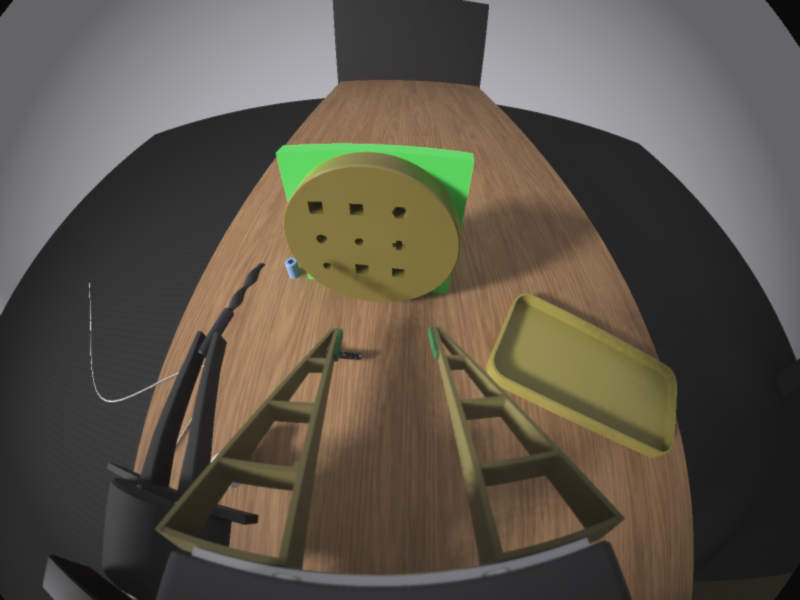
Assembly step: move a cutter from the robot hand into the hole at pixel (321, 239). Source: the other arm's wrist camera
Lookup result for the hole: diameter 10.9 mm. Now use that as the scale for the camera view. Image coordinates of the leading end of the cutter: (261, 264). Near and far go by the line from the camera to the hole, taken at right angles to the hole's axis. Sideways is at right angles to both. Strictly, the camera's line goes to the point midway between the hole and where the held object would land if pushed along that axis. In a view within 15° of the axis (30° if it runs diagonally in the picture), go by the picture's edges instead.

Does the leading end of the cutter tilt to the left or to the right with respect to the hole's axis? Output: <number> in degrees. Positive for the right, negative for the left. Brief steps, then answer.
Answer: Leading end at (261, 264)
50 mm back along its center line: (230, 309)
If it were straight, that would be at (237, 311)
The difference has a component of 7.4 px to the left
At about 1.24 px/mm, that's 7.4 / 1.24 = 6.0 mm
Its tail end leans asin(6.0 / 50) = 7° that way, so its leading end points to the right
=> 7
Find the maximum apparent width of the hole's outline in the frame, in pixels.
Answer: 12
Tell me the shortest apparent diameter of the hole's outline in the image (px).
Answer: 8
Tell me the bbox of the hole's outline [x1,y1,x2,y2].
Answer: [316, 234, 327, 243]
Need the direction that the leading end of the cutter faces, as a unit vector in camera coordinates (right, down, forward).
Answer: [0.28, -0.76, 0.58]
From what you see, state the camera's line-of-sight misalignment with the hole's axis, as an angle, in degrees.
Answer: 45
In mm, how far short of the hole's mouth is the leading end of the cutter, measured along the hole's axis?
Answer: 37.4 mm
